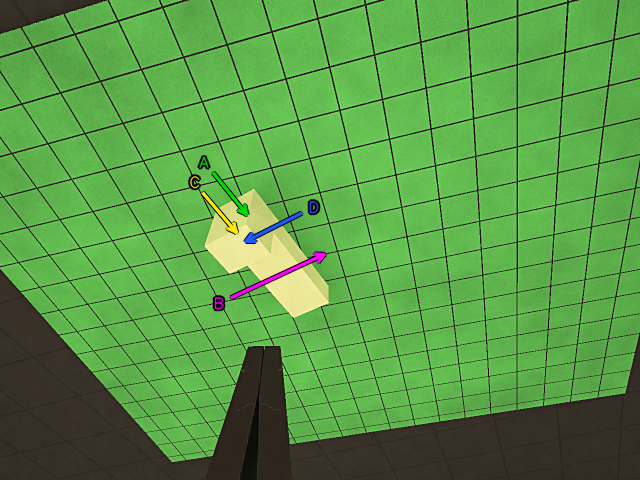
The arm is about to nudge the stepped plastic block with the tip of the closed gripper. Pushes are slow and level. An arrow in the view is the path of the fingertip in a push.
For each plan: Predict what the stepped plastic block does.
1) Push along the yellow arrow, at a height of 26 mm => It slides along with almost no turn.
